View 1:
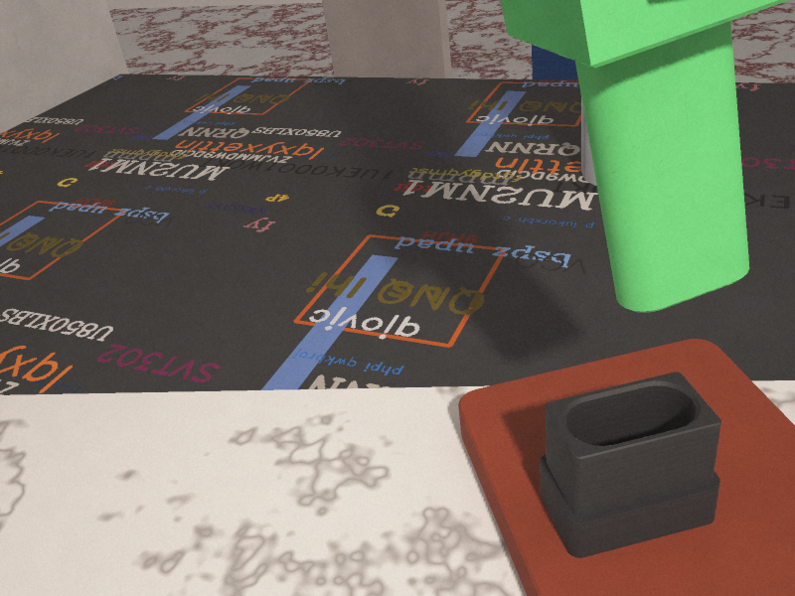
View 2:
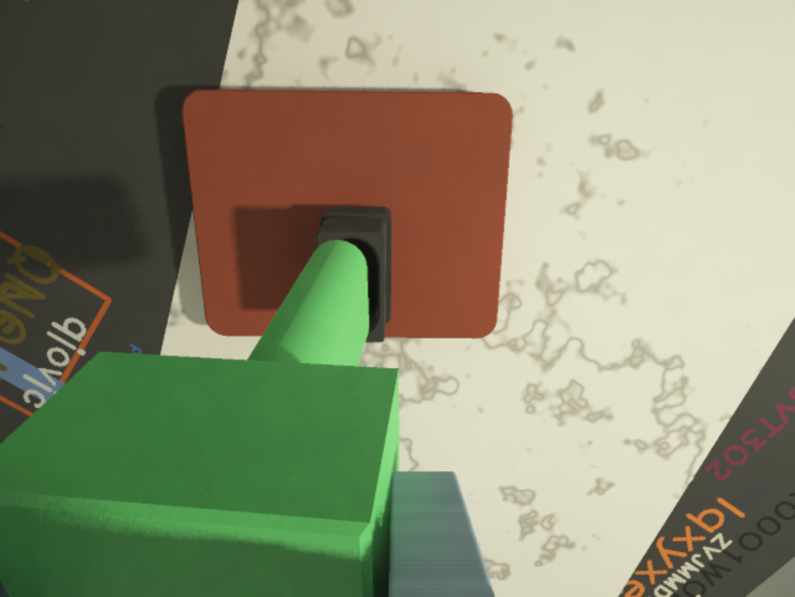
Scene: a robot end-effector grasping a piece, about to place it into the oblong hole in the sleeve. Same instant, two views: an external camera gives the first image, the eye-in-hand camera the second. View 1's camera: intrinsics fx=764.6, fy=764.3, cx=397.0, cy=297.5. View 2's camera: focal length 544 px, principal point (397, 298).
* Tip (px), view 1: (682, 286)
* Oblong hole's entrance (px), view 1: (630, 411)
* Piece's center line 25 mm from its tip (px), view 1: (671, 195)
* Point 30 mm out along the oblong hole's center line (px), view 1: (636, 323)
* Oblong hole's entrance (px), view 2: (351, 289)
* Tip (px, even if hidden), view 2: (341, 294)
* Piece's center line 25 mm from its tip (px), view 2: (321, 341)
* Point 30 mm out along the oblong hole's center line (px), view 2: (343, 320)
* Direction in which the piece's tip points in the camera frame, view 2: [0.11, -0.46, 0.88]
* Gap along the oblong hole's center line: 39.0 mm
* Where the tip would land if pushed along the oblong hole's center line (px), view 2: (352, 257)
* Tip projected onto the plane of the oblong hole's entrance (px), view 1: (670, 403)
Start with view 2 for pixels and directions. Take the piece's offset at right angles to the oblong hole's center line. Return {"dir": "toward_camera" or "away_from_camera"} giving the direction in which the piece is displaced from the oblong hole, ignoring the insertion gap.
{"dir": "toward_camera"}
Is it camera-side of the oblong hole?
Yes.
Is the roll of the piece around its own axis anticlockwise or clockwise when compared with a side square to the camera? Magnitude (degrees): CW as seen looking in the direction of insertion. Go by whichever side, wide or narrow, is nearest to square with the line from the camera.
24° anticlockwise
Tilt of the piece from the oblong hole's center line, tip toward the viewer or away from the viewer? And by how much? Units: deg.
10° toward
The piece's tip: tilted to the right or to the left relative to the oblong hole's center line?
Right
